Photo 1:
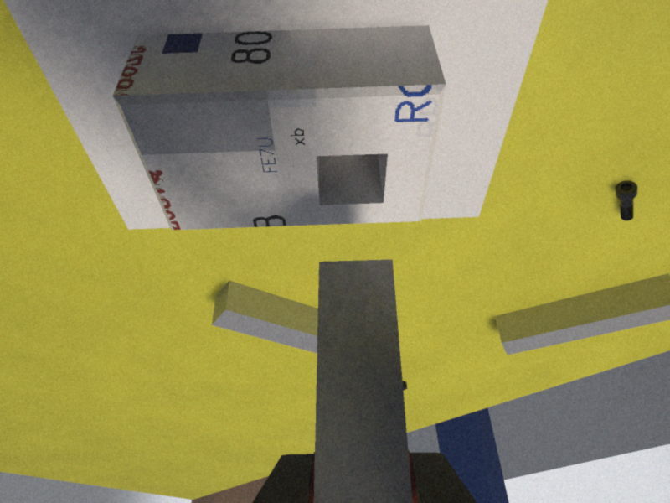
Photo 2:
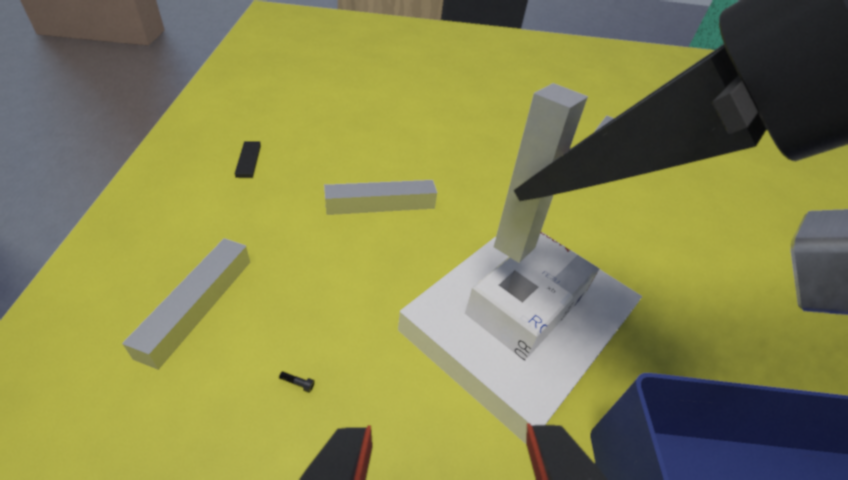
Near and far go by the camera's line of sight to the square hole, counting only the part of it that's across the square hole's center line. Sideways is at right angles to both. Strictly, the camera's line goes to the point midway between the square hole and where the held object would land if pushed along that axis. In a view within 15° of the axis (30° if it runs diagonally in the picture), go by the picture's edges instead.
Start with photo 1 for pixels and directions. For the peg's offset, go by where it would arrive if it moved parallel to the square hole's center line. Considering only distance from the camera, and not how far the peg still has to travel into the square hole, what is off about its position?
It is too far from the camera
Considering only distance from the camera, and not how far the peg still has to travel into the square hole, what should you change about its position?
Move it closer to the camera
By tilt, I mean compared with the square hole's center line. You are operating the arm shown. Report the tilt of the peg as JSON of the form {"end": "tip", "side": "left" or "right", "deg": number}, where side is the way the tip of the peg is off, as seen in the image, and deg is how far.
{"end": "tip", "side": "right", "deg": 2}
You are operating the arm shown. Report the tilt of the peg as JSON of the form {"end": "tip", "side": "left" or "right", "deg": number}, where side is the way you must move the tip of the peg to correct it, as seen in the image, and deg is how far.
{"end": "tip", "side": "left", "deg": 2}
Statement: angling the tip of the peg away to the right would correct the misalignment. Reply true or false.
false
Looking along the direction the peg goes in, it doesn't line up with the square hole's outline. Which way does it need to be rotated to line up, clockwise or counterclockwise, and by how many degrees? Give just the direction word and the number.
clockwise 2
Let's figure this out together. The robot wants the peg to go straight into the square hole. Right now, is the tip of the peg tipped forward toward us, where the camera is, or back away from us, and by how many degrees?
Forward toward us, 3 degrees.
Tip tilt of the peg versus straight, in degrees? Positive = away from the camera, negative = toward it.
-3°
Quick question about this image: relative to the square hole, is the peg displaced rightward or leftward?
It's displaced leftward.
